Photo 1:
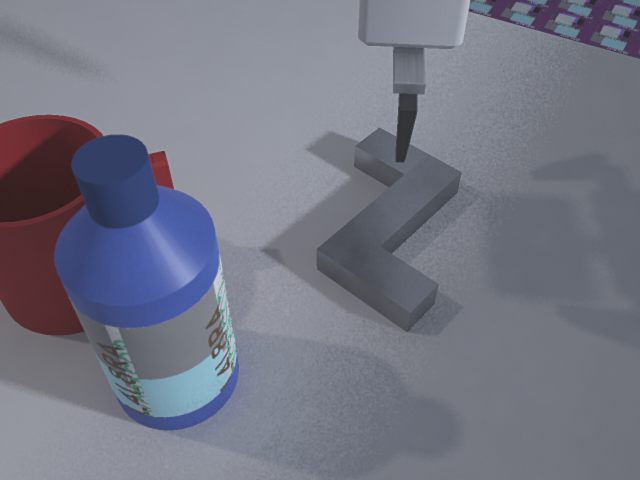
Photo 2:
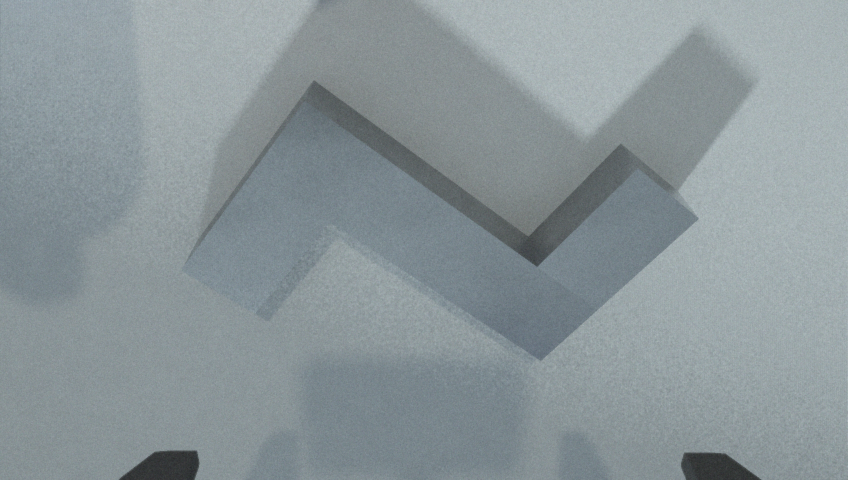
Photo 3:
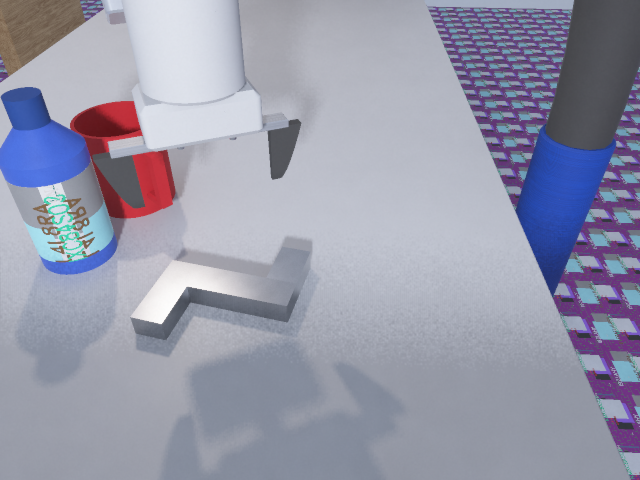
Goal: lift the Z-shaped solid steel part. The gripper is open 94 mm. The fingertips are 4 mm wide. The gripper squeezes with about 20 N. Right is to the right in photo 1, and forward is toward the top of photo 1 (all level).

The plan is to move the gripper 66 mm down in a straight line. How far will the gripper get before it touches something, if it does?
All the way
